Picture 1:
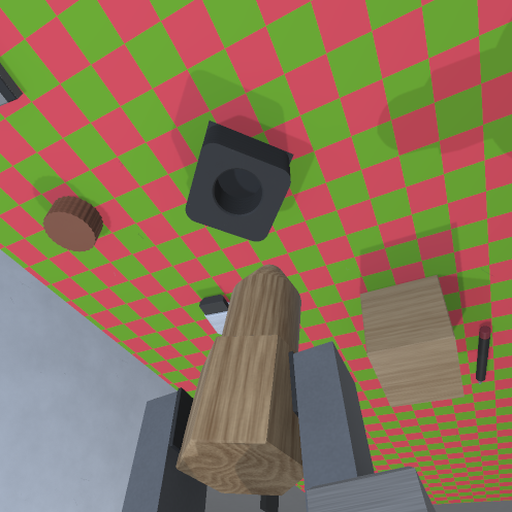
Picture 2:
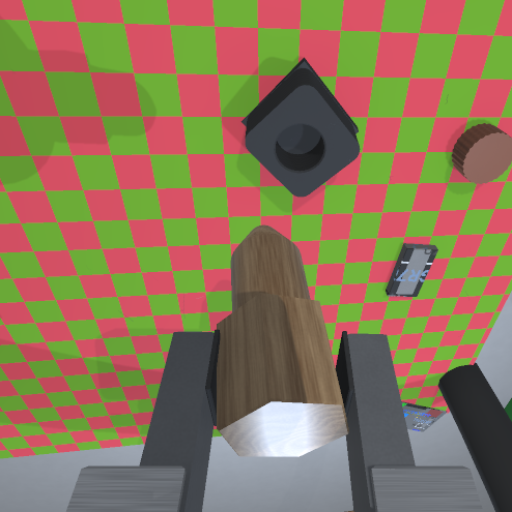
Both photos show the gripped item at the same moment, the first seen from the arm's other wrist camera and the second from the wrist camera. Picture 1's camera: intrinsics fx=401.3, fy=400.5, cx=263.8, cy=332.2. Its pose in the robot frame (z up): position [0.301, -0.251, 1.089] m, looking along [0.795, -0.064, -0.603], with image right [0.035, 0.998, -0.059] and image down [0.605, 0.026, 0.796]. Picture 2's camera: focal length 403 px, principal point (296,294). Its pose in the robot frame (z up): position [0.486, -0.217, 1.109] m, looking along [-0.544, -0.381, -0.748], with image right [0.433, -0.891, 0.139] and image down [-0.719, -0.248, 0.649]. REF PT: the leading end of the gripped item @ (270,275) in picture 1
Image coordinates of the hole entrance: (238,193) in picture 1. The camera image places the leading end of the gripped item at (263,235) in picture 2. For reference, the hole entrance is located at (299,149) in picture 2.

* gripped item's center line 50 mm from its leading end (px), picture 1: (254,378)
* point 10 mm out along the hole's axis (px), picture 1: (236,202)
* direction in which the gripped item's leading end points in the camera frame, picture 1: [0.10, -0.73, 0.68]
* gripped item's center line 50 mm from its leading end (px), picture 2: (275,339)
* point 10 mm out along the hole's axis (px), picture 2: (300,158)
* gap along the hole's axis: 78.0 mm
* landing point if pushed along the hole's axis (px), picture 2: (265,144)
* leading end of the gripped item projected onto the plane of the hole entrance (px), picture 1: (270,183)

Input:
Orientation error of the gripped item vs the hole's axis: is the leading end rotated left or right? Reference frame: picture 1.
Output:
right

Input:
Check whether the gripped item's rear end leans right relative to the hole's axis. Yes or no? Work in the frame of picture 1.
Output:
no

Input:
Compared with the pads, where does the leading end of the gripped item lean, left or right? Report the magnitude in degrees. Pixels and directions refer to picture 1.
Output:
right, 7°

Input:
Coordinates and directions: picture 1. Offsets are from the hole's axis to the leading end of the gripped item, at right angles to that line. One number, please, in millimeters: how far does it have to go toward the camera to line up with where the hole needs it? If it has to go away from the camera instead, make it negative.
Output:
-7.0 mm

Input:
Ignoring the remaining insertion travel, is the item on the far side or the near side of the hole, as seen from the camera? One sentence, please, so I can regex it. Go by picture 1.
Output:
It is on the near side.

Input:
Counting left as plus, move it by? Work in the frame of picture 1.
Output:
16.8 mm

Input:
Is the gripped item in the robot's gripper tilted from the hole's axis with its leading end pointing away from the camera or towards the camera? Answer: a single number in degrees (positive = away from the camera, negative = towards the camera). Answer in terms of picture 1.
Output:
-2
